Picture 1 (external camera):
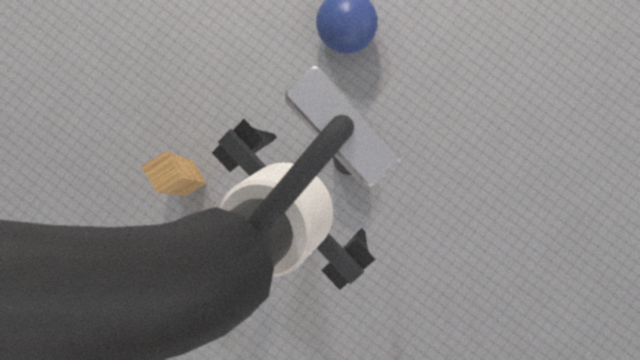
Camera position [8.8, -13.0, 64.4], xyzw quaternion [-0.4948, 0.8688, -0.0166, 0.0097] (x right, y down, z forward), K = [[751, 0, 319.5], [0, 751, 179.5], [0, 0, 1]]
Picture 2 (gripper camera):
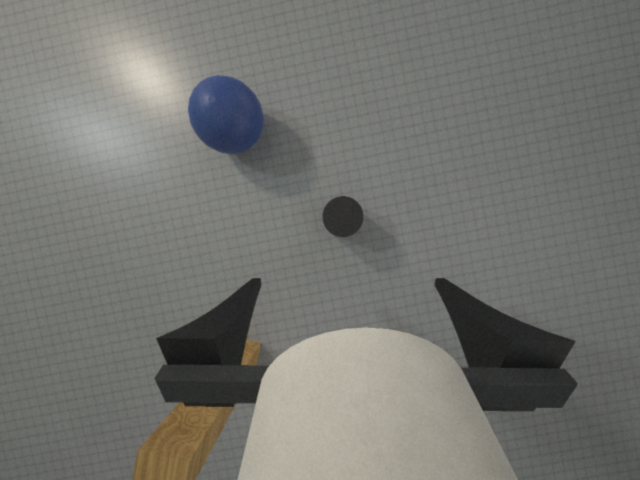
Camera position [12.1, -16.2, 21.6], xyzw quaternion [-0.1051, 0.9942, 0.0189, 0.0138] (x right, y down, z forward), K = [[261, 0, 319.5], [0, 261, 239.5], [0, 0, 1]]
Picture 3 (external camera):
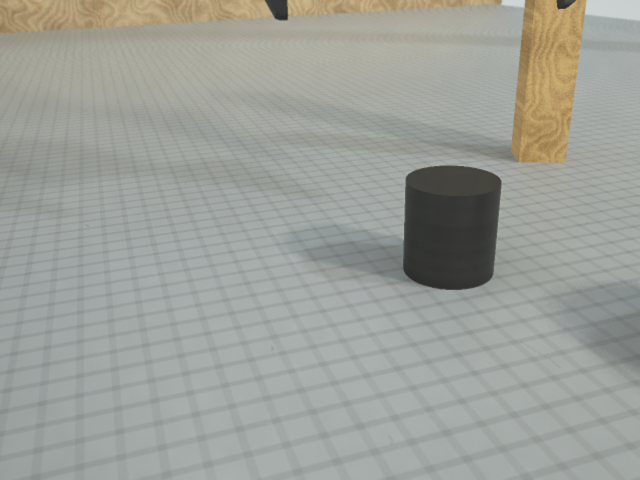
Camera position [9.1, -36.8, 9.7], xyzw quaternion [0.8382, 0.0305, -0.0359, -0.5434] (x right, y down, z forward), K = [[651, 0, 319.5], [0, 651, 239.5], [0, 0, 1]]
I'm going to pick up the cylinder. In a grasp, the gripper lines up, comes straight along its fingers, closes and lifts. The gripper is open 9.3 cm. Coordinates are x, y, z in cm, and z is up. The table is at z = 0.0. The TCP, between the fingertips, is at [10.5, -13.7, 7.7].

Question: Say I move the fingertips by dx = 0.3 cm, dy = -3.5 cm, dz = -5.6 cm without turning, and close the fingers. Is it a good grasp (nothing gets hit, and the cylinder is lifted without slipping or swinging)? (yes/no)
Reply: yes
